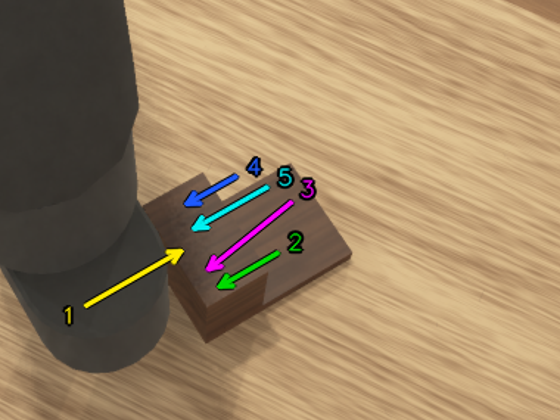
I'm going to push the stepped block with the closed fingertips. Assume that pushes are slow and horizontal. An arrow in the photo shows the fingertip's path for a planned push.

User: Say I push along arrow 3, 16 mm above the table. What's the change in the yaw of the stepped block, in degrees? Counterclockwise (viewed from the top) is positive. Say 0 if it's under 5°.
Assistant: 0
